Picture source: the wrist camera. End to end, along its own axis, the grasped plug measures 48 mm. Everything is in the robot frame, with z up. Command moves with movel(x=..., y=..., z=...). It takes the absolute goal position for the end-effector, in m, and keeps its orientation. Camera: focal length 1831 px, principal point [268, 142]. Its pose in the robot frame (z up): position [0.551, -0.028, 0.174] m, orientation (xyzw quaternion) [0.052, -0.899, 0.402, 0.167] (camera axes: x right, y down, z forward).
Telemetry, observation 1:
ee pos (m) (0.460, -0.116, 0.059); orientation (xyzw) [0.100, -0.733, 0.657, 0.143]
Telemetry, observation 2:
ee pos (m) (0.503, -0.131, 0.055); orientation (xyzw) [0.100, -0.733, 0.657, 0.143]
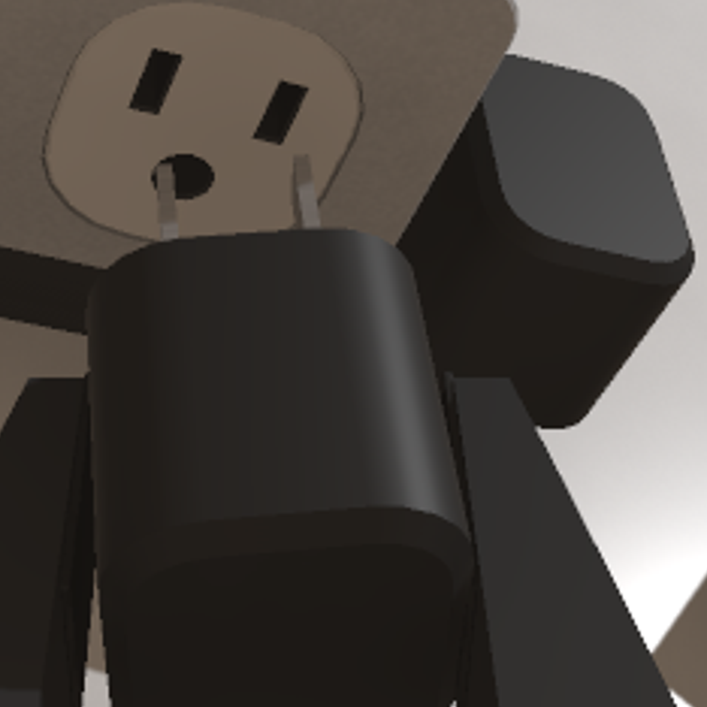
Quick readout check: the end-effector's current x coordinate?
0.503
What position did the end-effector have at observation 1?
(0.460, -0.116, 0.059)
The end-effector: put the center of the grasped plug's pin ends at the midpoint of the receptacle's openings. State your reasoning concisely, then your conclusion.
Now at (0.503, -0.131, 0.055)
Move by (0.004, -0.008, 0.002)
x: 0.503 + 0.004 = 0.507
y: -0.131 - 0.008 = -0.139
z: 0.055 + 0.002 = 0.057
So: movel(x=0.507, y=-0.139, z=0.057)
